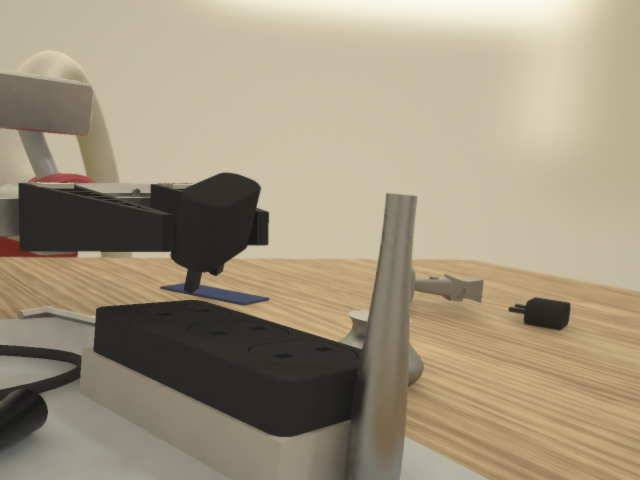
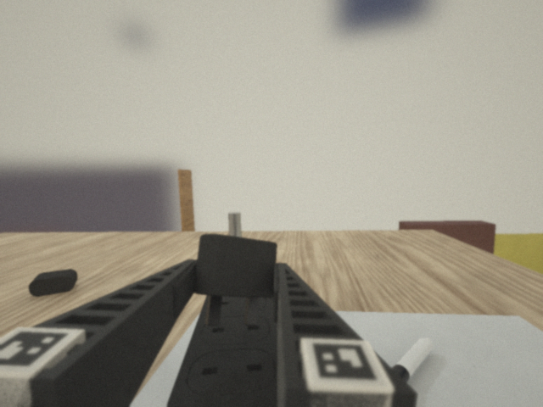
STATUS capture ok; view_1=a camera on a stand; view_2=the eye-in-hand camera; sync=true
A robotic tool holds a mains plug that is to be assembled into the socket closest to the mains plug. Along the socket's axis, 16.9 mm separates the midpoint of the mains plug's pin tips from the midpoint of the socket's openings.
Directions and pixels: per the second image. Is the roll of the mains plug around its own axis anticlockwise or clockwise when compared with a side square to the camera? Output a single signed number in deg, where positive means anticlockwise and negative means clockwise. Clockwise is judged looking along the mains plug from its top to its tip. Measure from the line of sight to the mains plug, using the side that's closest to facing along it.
23
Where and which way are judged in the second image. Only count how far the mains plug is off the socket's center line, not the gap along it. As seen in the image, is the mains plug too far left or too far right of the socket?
Too far right
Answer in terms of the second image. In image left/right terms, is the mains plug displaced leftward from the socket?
No
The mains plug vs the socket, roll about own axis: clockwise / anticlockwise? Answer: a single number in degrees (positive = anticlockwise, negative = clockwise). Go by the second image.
25
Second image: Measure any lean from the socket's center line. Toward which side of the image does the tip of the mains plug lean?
Left
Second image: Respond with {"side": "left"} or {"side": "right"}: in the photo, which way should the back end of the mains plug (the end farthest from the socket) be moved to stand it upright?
{"side": "left"}
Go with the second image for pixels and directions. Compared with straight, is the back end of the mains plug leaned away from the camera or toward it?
Away from the camera
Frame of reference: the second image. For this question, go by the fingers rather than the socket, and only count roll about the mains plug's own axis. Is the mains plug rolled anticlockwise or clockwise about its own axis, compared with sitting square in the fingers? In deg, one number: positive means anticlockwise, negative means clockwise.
30
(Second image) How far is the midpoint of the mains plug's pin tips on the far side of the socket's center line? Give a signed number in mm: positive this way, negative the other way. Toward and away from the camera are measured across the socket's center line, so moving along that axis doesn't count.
12
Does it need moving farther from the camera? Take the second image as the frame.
No.
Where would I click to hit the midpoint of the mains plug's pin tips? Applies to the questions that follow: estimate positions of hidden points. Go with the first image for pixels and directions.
(203, 281)
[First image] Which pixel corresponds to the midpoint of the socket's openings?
(184, 312)
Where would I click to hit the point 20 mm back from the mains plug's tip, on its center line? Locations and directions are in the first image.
(212, 242)
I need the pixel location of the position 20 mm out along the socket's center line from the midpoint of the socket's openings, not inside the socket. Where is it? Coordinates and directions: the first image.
(187, 270)
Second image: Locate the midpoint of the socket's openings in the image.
(232, 369)
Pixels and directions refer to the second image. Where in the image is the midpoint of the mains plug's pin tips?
(231, 325)
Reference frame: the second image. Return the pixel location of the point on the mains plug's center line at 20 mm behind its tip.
(235, 286)
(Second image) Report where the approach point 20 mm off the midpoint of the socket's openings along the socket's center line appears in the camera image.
(230, 331)
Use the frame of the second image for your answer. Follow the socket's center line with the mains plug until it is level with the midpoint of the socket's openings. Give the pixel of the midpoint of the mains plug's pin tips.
(233, 354)
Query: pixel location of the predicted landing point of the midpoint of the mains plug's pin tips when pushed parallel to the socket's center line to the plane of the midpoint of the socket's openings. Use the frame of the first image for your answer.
(200, 317)
